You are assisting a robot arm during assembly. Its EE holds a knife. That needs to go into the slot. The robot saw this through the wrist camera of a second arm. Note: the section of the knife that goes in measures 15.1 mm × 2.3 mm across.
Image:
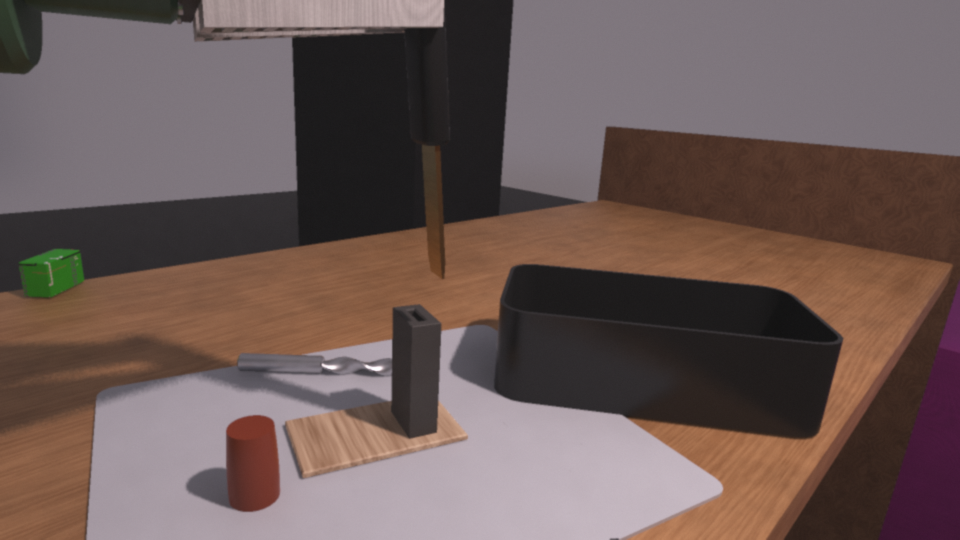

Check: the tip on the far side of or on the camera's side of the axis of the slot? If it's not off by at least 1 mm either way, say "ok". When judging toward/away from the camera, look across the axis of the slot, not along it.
camera's side
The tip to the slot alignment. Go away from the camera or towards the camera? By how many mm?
away, 12 mm
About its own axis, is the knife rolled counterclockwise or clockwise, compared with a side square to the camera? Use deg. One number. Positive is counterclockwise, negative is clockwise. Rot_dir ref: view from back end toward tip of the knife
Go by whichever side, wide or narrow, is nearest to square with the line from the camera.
+22.2
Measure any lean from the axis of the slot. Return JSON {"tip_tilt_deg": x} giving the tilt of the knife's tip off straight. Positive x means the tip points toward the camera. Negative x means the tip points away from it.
{"tip_tilt_deg": -2.5}
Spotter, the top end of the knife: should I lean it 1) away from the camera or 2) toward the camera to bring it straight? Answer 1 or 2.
1
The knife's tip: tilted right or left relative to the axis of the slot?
right
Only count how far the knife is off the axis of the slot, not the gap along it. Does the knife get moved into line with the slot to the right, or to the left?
left
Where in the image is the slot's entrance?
[416, 314]
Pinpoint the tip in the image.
[437, 274]
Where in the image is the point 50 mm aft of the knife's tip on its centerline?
[431, 168]
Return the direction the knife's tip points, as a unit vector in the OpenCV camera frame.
[0.03, 0.94, 0.33]
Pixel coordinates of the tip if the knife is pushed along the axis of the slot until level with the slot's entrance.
[435, 324]
